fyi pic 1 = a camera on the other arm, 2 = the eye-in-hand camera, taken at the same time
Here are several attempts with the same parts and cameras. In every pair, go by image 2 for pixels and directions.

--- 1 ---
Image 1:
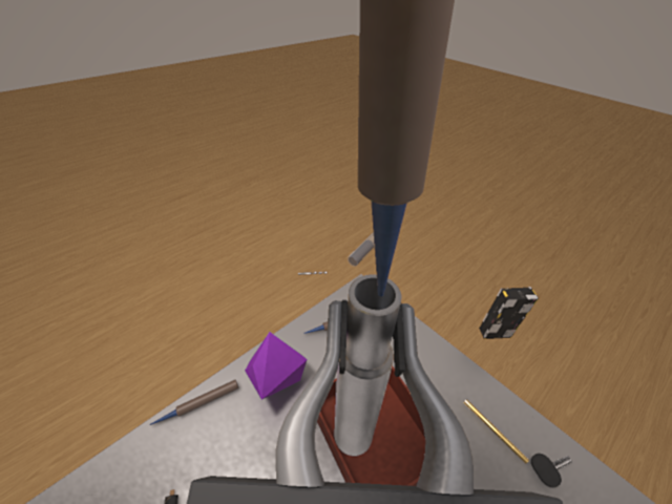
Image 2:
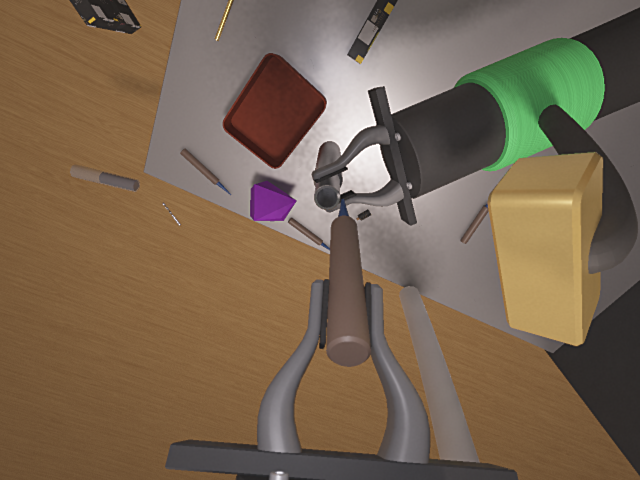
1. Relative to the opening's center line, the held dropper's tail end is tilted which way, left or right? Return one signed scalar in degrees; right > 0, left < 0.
0

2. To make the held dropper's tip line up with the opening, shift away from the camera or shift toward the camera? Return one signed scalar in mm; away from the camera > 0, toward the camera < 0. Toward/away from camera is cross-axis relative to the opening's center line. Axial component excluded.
3.1
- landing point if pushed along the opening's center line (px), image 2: [342, 193]
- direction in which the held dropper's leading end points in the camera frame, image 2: [0.05, -0.52, 0.85]

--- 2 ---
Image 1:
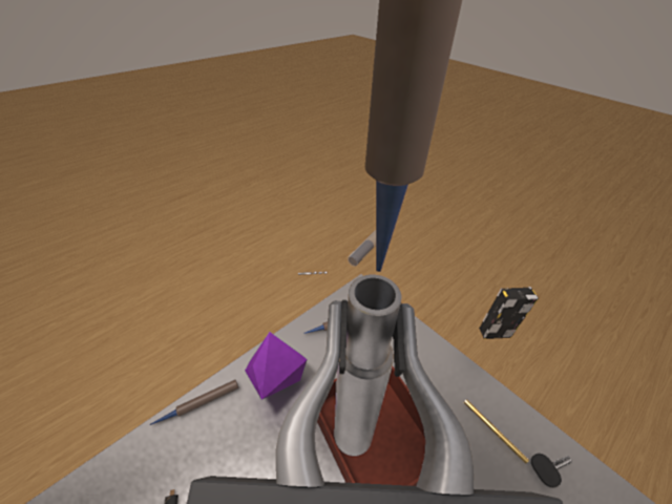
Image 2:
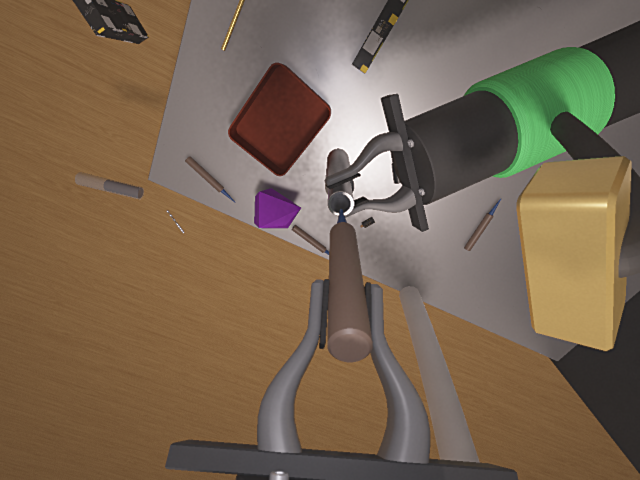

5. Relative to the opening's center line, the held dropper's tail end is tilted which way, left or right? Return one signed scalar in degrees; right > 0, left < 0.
0

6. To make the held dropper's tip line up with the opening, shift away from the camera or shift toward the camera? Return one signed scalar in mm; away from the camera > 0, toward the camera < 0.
0.0
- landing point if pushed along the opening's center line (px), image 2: [340, 204]
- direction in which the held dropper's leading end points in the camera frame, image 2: [0.04, -0.45, 0.89]
